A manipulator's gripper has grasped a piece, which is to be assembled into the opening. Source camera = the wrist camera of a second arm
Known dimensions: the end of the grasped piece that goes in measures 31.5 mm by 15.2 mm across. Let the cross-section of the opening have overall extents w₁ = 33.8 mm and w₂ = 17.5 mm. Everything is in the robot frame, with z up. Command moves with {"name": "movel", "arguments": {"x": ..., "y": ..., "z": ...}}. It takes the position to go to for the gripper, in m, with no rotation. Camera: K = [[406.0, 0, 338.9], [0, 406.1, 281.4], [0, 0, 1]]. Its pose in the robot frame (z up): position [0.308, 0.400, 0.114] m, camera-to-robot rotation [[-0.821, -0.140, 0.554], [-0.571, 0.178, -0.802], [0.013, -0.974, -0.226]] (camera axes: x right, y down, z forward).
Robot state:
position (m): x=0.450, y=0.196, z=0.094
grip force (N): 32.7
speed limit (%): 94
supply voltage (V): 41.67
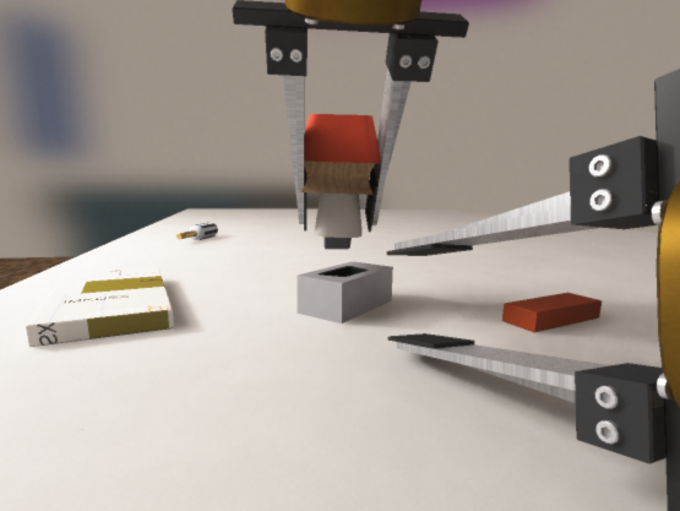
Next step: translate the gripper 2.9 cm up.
{"name": "movel", "arguments": {"x": 0.450, "y": 0.196, "z": 0.123}}
